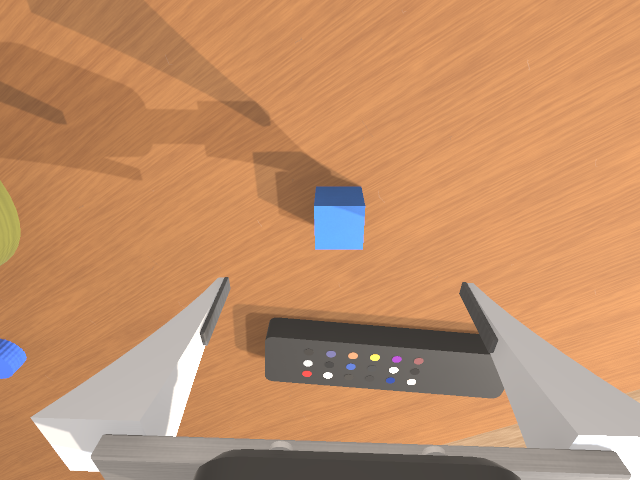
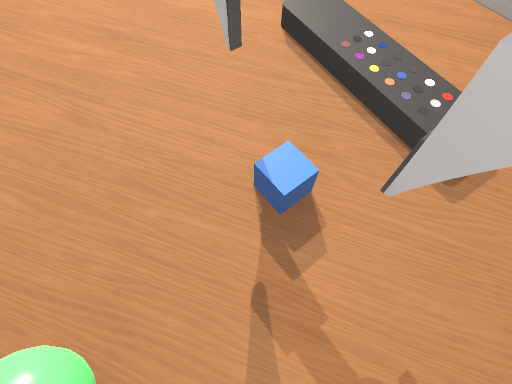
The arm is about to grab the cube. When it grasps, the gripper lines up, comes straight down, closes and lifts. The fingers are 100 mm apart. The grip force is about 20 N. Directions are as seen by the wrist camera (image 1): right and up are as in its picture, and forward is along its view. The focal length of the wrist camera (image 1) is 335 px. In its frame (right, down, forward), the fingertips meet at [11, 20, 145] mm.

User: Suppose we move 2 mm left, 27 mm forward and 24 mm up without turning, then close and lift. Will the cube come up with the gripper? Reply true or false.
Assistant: false
